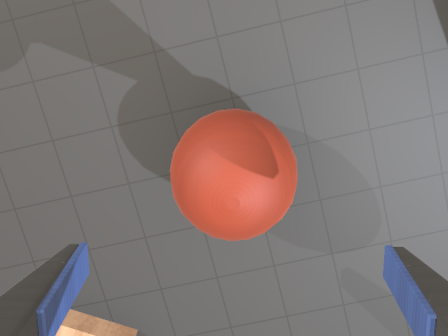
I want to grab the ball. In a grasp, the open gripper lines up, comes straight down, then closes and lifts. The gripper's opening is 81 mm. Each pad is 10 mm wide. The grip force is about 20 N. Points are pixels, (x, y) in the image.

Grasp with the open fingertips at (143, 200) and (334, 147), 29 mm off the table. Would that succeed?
Yes.
